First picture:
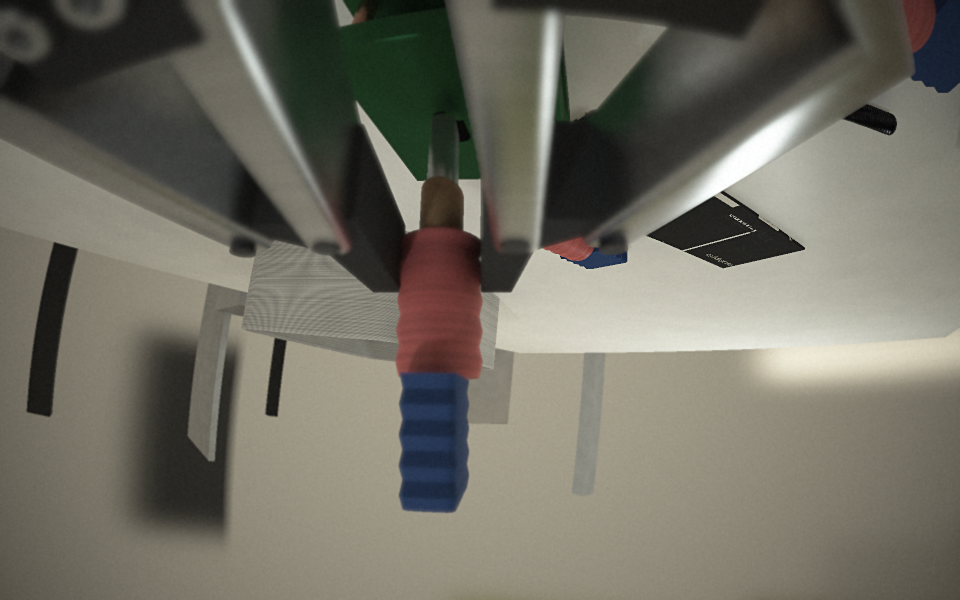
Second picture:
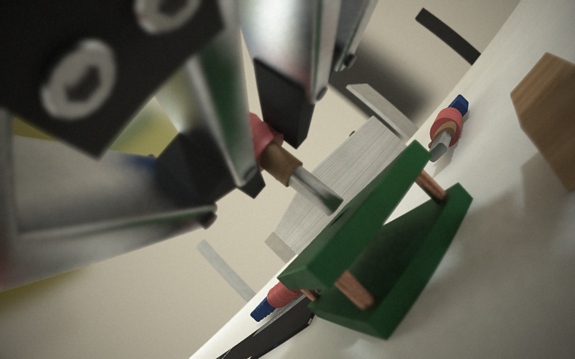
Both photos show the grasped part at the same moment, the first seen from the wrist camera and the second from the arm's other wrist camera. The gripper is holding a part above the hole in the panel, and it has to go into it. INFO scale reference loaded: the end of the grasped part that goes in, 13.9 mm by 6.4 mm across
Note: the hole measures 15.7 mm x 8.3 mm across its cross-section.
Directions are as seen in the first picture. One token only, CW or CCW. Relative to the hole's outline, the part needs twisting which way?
CCW
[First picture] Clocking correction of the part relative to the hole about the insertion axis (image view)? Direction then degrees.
CCW 9.4 deg
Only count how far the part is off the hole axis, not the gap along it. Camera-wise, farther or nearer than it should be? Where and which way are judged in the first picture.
Nearer
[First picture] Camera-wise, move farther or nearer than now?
Farther
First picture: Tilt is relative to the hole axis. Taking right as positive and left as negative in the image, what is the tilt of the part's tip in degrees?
-5.3°
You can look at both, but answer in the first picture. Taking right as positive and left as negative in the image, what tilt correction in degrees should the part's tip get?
5.3°
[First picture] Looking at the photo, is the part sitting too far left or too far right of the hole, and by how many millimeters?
Too far left, 1.7 mm
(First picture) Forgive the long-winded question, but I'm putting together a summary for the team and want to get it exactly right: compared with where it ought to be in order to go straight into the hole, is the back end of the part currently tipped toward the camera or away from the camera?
Toward
